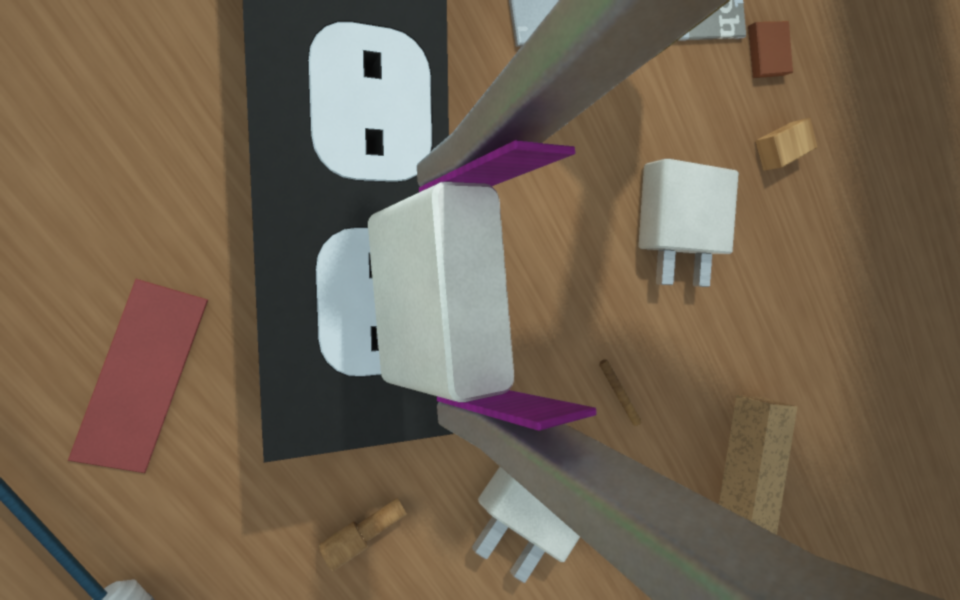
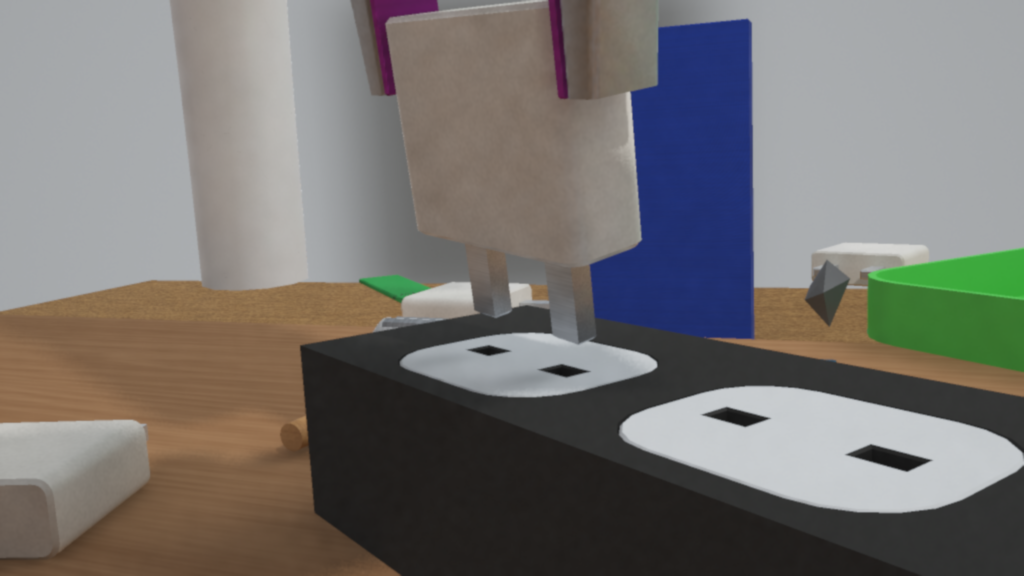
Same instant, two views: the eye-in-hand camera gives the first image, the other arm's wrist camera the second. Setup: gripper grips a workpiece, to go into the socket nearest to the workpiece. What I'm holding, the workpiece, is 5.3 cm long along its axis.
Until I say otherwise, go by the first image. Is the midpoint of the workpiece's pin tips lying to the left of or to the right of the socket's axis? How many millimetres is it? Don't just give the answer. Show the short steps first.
Leading end at (380, 298), socket at (378, 302)
Gap along the axis ≈ 6.3 mm
Pushed straight in, it lands at (375, 297)
Its miss has a component of 3.2 px to the left
Scale that way ≈ 3.32 px/mm
Offset = 3.2 / 3.32 = 1.0 mm
=> 1.0 mm left

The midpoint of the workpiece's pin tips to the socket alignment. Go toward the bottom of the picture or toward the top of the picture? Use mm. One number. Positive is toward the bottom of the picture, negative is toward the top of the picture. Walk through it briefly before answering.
Leading end at (380, 298), socket at (378, 302)
Gap along the axis ≈ 6.3 mm
Pushed straight in, it lands at (375, 297)
Its miss has a component of 4.8 px toward the top of the picture
Scale that way ≈ 3.32 px/mm
Offset = 4.8 / 3.32 = 1.4 mm
=> 1.4

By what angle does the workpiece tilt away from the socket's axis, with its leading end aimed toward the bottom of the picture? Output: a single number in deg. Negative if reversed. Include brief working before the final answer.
Leading end at (380, 298)
50 mm back along its center line: (468, 291)
If it were straight, that would be at (435, 315)
The difference has a component of 22.5 px toward the top of the picture
At about 4.86 px/mm, that's 22.5 / 4.86 = 4.6 mm
Its back end leans asin(4.6 / 50) = 5° that way, so its leading end points toward the bottom of the picture
=> 5

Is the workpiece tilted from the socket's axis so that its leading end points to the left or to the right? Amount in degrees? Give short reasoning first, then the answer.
Leading end at (380, 298)
50 mm back along its center line: (468, 291)
If it were straight, that would be at (435, 315)
The difference has a component of 34.8 px to the right
At about 4.58 px/mm, that's 34.8 / 4.58 = 7.6 mm
Its back end leans asin(7.6 / 50) = 9° that way, so its leading end points to the left
=> 9 degrees left

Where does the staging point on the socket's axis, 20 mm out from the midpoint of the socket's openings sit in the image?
(395, 307)

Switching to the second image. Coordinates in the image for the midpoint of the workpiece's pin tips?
(531, 324)

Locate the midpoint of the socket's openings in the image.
(524, 359)

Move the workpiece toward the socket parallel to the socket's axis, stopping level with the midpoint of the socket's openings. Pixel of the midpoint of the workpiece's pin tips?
(533, 360)
